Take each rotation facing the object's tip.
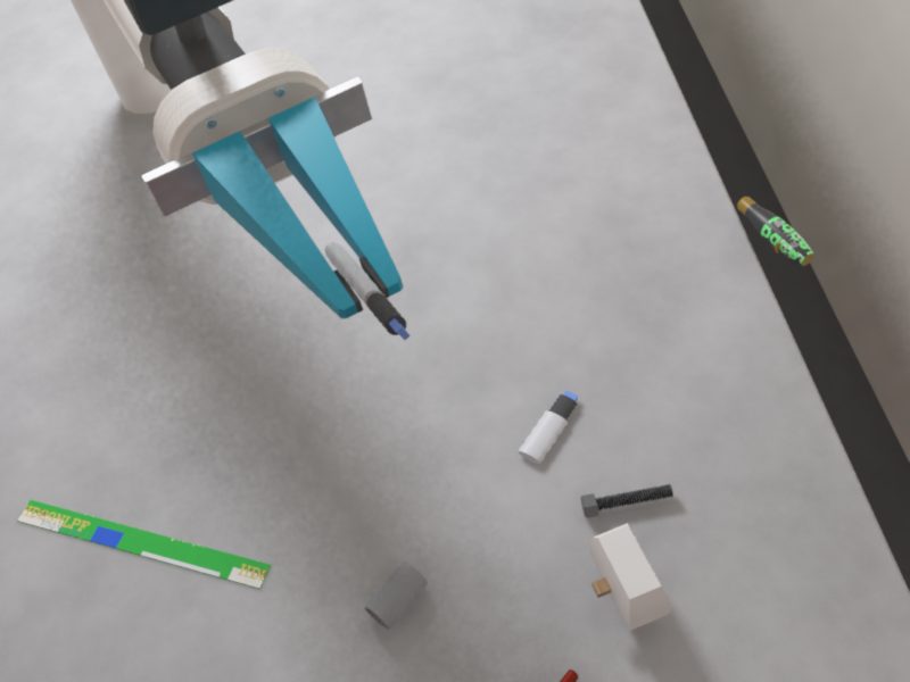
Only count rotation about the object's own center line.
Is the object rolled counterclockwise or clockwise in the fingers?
Counterclockwise

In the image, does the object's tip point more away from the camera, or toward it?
Toward
